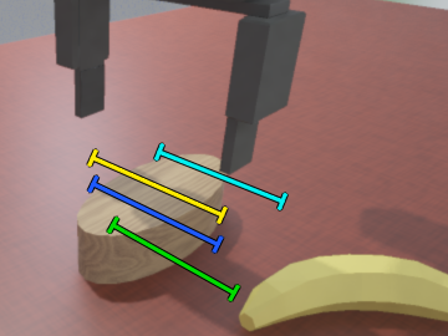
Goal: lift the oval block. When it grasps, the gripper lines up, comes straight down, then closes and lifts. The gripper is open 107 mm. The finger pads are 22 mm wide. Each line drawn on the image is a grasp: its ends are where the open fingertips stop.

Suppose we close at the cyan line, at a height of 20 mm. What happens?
It slips out as the fingers close.
